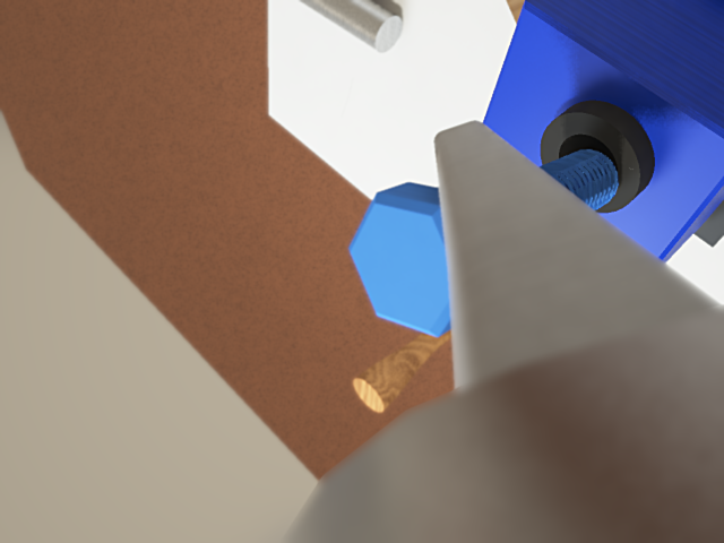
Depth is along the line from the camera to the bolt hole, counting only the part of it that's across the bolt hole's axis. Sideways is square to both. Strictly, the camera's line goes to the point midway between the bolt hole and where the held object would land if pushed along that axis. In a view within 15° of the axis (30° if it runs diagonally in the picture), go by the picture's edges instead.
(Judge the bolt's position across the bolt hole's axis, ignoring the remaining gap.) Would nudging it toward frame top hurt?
No

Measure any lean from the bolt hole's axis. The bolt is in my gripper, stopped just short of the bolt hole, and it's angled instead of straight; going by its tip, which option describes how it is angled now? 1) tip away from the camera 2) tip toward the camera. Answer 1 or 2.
1

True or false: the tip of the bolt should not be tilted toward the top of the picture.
False
